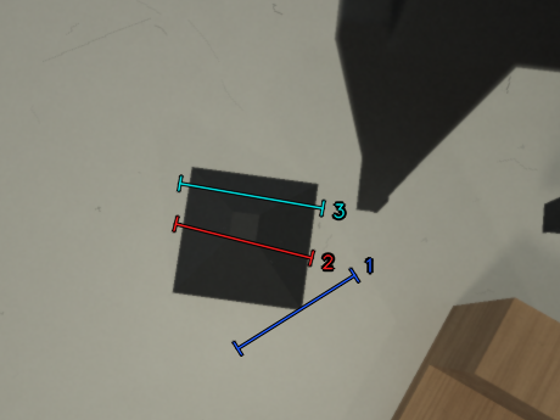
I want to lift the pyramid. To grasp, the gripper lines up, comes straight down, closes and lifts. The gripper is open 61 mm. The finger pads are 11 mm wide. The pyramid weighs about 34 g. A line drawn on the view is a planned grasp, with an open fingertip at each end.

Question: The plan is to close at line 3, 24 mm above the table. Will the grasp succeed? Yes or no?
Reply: No
